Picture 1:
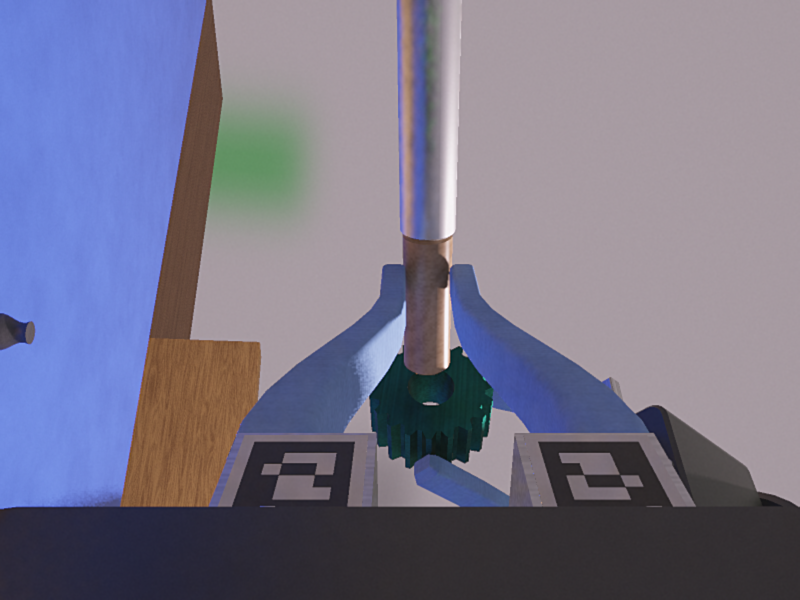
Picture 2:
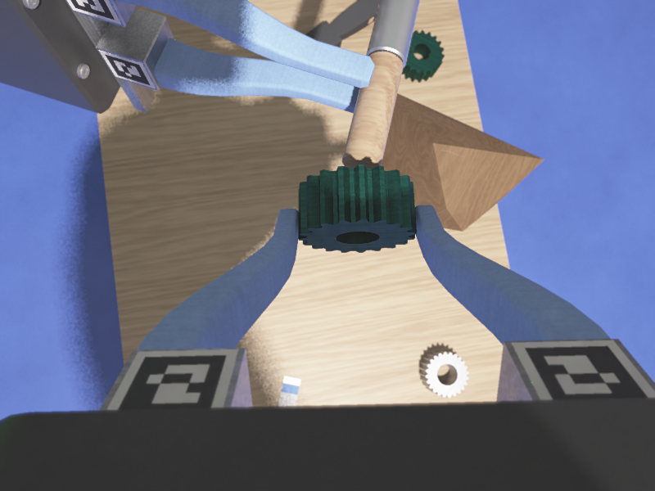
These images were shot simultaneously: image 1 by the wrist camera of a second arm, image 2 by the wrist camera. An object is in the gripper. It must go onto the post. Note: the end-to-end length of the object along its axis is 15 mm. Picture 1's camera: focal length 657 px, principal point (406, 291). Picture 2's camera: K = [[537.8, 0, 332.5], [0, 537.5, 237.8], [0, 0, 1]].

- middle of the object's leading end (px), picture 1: (431, 386)
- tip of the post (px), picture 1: (426, 363)
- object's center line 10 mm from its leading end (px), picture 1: (430, 410)
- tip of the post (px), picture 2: (360, 167)
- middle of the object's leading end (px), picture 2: (355, 188)
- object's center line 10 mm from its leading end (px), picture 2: (356, 222)
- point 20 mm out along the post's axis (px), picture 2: (344, 232)
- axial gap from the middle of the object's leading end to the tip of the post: 7 mm
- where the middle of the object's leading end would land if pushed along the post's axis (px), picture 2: (360, 166)
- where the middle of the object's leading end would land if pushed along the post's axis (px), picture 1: (431, 363)

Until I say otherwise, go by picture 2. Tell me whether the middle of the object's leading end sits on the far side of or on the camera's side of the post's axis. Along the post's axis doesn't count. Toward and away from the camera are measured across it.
camera's side

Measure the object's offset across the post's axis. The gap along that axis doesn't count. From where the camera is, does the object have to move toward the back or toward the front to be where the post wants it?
back
